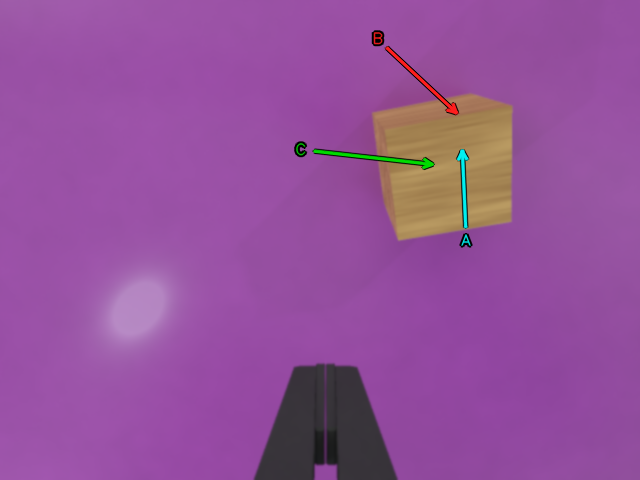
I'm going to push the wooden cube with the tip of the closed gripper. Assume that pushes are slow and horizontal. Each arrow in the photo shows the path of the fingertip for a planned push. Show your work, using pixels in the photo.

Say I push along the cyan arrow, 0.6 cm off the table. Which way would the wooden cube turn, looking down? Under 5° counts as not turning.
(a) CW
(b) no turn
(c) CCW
Center of mass: [436, 163]
Path: [465, 226] to [462, 151]
Looking along the push, its line passes 1.8 cm right of the center of mass.
Pushing on the right turns it counterclockwise.
Answer: c
